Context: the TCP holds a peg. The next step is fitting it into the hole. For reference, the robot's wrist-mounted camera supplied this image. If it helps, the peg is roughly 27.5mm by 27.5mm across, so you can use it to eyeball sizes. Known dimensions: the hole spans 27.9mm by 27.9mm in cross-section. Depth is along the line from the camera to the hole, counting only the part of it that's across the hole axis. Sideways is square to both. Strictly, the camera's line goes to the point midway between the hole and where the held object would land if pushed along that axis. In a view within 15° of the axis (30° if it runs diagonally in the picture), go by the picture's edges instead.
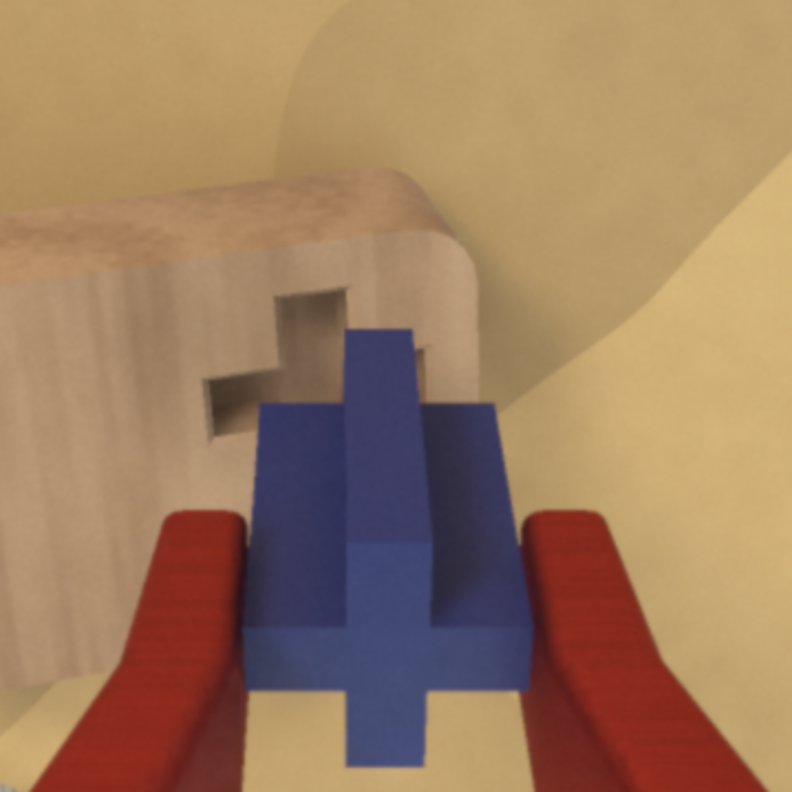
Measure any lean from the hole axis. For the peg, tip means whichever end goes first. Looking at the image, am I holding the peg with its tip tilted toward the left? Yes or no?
No
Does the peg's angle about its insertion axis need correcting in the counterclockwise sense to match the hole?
Yes.
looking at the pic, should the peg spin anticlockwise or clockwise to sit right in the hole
anticlockwise
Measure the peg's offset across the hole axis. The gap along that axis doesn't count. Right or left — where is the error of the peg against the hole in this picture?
Right
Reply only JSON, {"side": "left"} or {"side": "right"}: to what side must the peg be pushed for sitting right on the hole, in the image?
{"side": "left"}
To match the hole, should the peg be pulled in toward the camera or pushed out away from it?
Pushed out
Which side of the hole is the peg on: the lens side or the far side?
the lens side
